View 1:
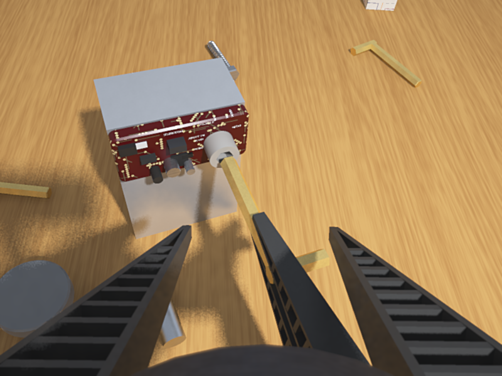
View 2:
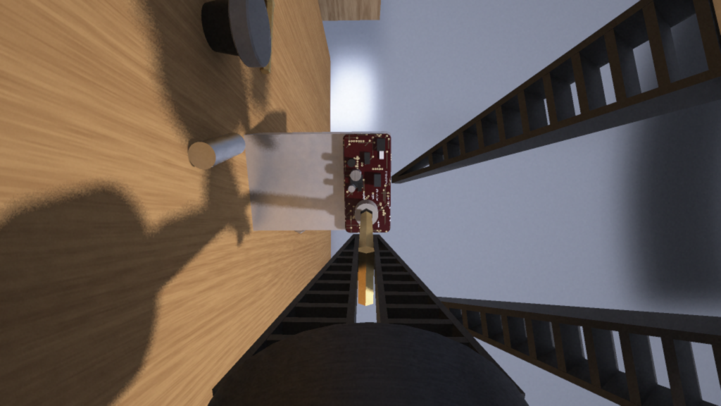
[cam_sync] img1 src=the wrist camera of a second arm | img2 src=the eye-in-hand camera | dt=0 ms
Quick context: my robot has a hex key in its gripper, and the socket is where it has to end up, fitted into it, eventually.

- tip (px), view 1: [227, 161]
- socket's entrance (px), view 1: [224, 157]
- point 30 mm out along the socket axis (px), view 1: [244, 202]
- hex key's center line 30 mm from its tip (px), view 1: [248, 206]
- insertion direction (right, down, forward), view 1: [-0.36, -0.76, 0.54]
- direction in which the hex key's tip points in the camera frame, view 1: [-0.36, -0.76, 0.54]
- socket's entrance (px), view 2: [366, 214]
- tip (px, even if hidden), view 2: [366, 217]
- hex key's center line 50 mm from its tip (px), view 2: [366, 244]
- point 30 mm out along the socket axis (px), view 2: [366, 229]
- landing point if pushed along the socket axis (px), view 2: [366, 215]
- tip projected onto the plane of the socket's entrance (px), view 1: [226, 157]

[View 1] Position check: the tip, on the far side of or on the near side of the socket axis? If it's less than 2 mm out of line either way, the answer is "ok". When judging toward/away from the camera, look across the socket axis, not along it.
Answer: ok

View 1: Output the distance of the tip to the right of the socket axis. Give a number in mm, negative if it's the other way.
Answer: 1

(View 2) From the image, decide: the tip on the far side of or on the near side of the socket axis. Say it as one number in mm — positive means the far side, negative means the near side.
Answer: 1

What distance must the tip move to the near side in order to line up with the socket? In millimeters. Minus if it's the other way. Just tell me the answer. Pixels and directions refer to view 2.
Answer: 1
